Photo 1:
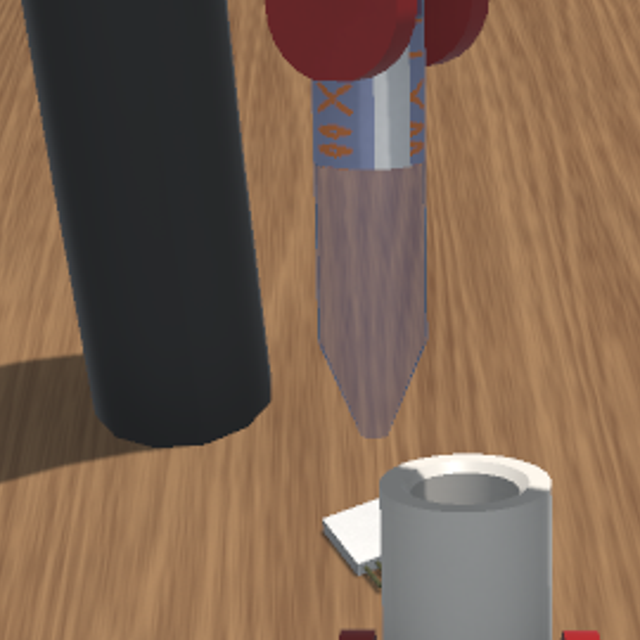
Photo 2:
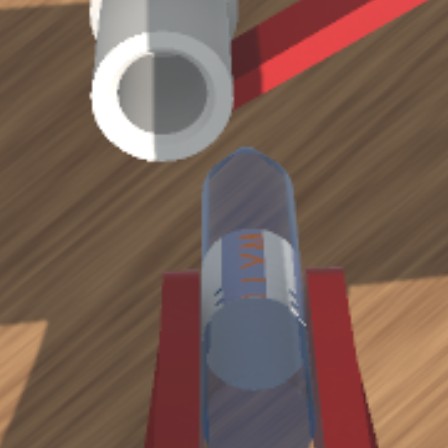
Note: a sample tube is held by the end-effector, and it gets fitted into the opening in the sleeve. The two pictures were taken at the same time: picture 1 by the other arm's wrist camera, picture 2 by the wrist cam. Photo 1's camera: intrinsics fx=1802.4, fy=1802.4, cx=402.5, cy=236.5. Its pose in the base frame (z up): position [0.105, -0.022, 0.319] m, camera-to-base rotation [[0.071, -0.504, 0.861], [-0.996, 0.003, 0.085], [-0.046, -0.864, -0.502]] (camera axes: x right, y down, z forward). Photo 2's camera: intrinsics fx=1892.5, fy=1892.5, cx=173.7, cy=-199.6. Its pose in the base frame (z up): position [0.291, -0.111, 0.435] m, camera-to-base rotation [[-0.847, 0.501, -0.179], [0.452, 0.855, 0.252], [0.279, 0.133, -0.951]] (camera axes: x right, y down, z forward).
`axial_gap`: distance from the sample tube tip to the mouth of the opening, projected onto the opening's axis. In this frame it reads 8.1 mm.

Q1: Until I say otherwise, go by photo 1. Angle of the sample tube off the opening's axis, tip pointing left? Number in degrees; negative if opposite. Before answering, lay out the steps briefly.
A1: Tip at (374, 434)
30 mm back along its center line: (369, 160)
If it were straight, that would be at (367, 161)
The difference has a component of 2.3 px right
At about 9.53 px/mm, that's 2.3 / 9.53 = 0.2 mm
Its tail end leans asin(0.2 / 30) = 0° that way
Final answer: 0
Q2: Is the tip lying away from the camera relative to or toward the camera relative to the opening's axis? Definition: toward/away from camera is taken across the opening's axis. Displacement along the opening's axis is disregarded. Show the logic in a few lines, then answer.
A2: Photo 1: tip at (374, 434), opening at (465, 481)
Photo 2: tip at (245, 156), opening at (162, 97)
Let g be the gap along the axis, d the offset away from photo 1's camera, and s the offset to the right in photo 1
s ≈ -9.9 mm
In photo 1 it looks 5.2 mm out along the axis: 0.94 g + 0.34 d + 0.01 s = 5.2
In photo 2 it looks 11.3 mm across the axis (right is positive): -0.84 d - 0.54 s = 11.3
Solving: g = 8.2 mm, d = -7.1 mm
Final answer: toward
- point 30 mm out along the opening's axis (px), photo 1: (461, 221)
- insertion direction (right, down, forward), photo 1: [0.02, 0.98, 0.20]
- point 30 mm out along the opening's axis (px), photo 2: (160, 203)
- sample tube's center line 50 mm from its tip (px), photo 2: (256, 369)
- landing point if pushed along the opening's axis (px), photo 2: (243, 128)
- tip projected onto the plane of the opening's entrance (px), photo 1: (376, 505)
